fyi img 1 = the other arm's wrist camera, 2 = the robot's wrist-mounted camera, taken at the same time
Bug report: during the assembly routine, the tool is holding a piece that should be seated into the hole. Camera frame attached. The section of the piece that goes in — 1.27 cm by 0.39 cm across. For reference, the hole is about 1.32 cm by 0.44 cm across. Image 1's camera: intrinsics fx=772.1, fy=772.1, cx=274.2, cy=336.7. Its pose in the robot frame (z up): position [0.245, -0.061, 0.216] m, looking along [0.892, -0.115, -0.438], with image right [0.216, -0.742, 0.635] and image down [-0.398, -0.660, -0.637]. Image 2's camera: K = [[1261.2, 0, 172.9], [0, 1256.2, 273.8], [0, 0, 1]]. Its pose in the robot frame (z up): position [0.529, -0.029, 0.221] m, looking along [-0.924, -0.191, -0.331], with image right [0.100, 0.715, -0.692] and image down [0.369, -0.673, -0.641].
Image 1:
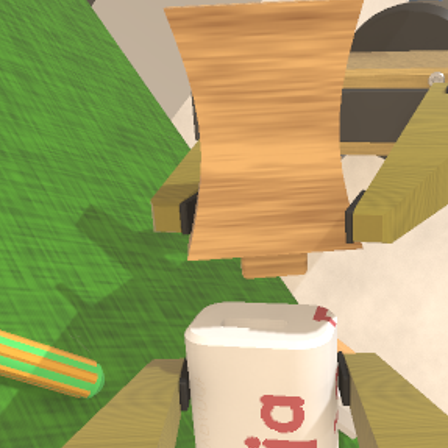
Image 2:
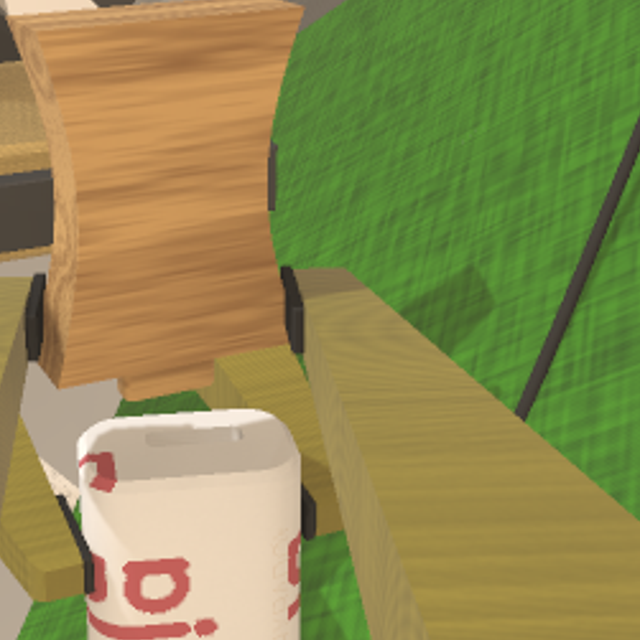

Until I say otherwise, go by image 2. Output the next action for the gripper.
Twist the piece 16 degrees clockwise, as seen from its back end. Shift the piece 3.5 mm right and 4.0 mm to the far side. Then push it straight in.
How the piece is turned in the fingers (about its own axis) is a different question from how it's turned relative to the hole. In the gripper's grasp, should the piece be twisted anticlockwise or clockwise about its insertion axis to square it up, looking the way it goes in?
Clockwise
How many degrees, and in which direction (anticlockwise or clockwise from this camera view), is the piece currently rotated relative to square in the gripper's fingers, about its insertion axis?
22°, anticlockwise
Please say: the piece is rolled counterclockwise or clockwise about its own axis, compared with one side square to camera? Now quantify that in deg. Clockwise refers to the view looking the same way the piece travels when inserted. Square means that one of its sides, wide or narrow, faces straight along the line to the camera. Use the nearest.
Counterclockwise, 22 degrees
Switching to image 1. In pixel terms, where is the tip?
(274, 273)
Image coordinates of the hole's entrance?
(253, 323)
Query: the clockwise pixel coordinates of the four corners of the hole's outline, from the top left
(224, 317), (288, 320), (284, 329), (218, 326)
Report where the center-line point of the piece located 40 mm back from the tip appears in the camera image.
(264, 55)
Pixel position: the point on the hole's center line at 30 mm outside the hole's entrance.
(244, 171)
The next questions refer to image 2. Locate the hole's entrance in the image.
(194, 436)
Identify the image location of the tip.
(166, 387)
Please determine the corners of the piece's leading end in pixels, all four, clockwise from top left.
(117, 391), (203, 373), (215, 384), (128, 402)
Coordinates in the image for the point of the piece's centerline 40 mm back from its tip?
(157, 83)
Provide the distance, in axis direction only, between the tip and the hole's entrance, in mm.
9.3 mm
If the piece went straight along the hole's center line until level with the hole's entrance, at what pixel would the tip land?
(168, 451)
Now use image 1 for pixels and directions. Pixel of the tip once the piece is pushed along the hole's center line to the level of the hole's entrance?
(276, 317)
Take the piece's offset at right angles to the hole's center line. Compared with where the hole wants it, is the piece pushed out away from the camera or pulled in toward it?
Pushed out
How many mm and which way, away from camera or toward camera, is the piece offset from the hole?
2.6 mm away from the camera.
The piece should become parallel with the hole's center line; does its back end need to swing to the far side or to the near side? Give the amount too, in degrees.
0 degrees
